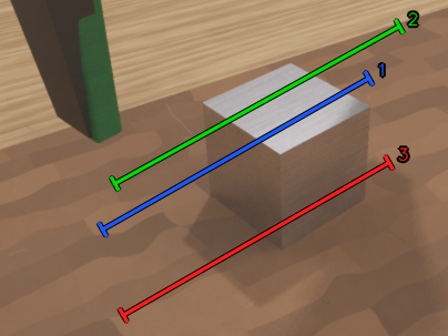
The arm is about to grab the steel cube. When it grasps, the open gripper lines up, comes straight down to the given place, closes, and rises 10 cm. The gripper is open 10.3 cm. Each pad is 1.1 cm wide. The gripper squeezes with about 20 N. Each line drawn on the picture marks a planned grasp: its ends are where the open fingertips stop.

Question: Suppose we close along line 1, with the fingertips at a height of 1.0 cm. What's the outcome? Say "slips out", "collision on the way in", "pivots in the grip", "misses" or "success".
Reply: success
